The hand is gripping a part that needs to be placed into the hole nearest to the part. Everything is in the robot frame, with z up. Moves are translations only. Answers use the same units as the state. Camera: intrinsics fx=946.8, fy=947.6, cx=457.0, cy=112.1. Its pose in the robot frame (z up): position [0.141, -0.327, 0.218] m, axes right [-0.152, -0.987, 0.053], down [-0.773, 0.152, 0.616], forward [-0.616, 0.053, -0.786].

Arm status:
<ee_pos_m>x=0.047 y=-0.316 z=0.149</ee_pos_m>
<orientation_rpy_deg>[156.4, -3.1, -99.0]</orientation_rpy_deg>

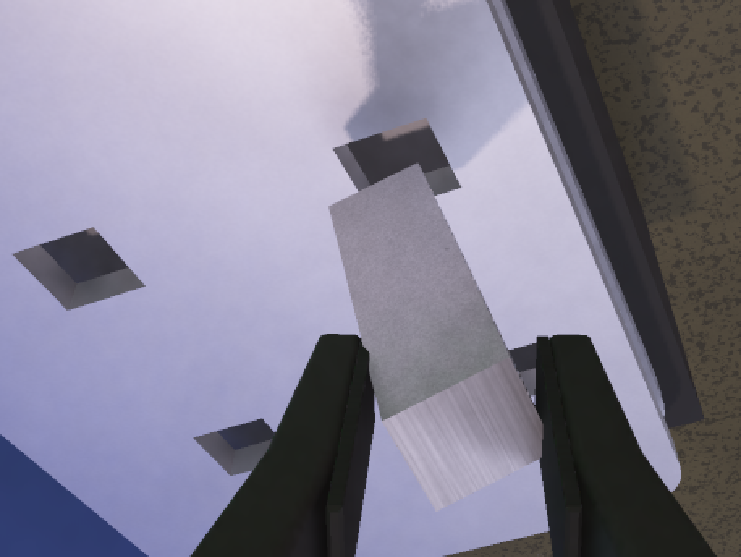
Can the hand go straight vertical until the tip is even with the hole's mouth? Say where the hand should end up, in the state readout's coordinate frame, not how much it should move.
x=0.047 y=-0.316 z=0.135
